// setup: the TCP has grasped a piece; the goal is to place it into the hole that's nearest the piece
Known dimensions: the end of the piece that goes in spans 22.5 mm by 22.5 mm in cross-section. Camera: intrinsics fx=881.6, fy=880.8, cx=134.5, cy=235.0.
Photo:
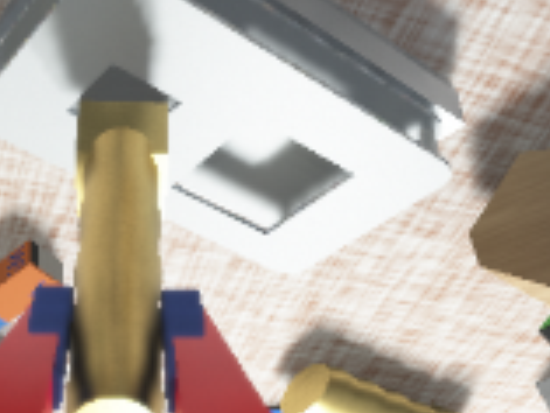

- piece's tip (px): [122, 133]
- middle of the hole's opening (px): [123, 107]
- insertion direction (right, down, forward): [0.06, -0.81, 0.59]
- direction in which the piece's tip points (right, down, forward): [0.01, -0.73, 0.68]
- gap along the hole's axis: 11.7 mm
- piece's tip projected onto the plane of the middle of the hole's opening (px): [125, 101]
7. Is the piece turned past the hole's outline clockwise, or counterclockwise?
counterclockwise
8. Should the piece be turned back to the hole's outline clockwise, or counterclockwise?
clockwise
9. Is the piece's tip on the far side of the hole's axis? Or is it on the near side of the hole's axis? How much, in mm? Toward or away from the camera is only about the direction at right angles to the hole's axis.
near side, 2.1 mm
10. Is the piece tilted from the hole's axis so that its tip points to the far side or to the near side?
far side
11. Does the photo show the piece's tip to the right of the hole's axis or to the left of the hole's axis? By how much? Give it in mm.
right, 0.5 mm
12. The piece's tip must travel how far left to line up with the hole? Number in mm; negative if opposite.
0.5
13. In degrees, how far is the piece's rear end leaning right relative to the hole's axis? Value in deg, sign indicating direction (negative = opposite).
2
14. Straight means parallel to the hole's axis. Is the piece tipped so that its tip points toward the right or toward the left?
Its tip points toward the left.
